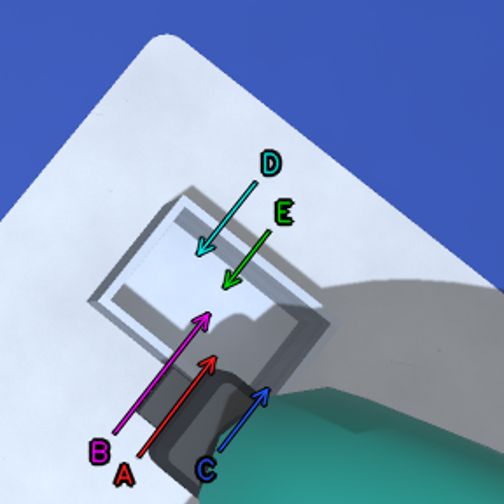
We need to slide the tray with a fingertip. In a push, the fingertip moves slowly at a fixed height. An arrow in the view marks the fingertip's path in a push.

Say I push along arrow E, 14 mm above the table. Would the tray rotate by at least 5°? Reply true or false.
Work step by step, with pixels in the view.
The push goes from (268, 231) to (225, 286).
In the view, it goes mostly down.
The center of mass is at (206, 311).
The push's line passes through the center of mass.
Pushing down, through the center of mass, slides it with almost no turn.
Answer: false
